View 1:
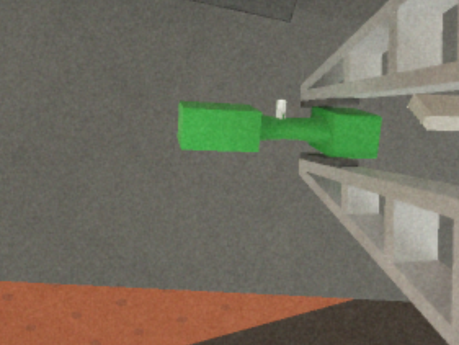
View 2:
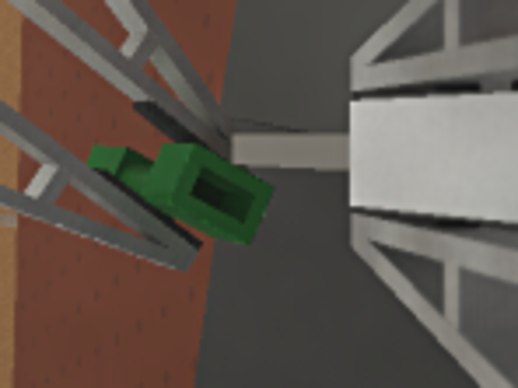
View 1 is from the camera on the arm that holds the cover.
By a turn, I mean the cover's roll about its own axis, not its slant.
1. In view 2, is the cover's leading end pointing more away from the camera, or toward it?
toward
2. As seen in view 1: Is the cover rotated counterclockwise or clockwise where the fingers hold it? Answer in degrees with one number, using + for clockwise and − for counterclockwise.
8.8
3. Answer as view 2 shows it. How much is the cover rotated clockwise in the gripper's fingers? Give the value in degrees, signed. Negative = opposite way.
-8.8
